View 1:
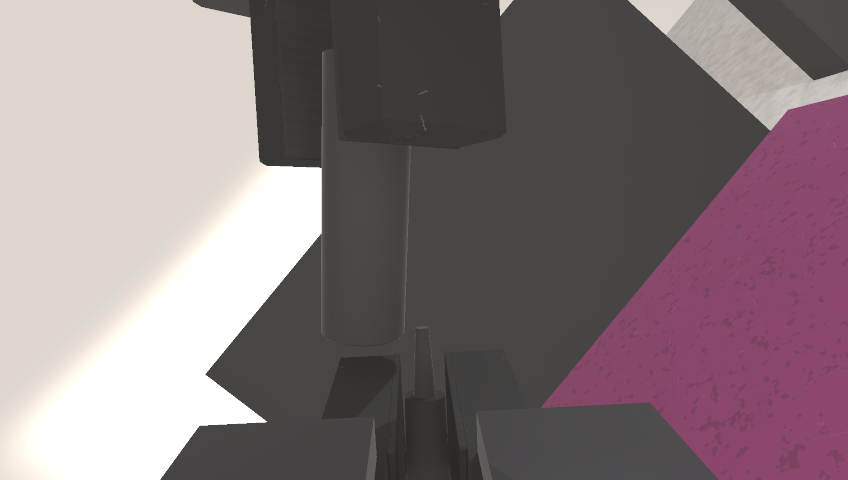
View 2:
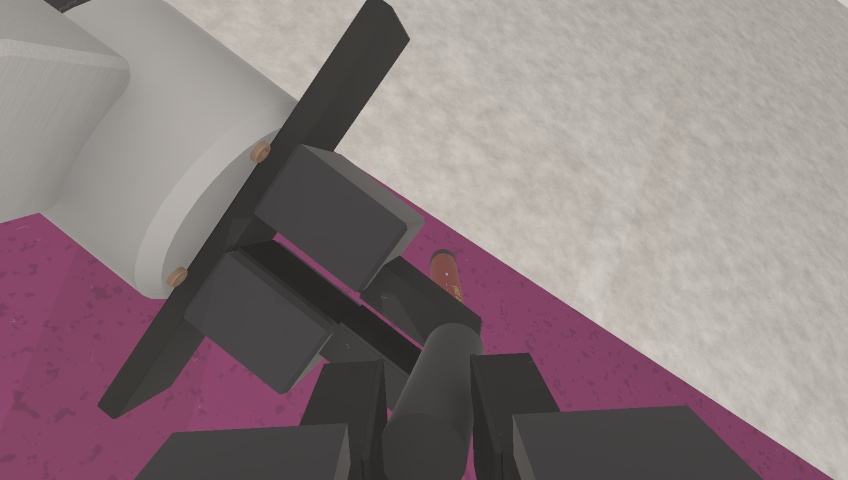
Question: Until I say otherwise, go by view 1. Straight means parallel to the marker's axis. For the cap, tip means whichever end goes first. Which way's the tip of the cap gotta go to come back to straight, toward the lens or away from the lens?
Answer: Toward
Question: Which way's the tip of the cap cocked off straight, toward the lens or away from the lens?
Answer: Away
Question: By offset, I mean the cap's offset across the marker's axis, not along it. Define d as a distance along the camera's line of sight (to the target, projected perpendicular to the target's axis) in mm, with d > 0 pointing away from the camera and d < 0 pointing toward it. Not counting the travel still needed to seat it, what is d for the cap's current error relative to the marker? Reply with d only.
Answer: -6.7
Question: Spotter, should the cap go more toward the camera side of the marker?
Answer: No
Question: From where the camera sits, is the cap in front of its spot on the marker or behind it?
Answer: in front
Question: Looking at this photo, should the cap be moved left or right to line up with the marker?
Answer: It should be moved right.
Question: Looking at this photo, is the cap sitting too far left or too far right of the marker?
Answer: It's sitting too far left.
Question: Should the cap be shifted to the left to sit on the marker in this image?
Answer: No
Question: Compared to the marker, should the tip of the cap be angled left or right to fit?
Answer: Right.
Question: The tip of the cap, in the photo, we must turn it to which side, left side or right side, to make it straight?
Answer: right
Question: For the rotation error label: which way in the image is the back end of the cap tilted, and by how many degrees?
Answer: Right, 4°
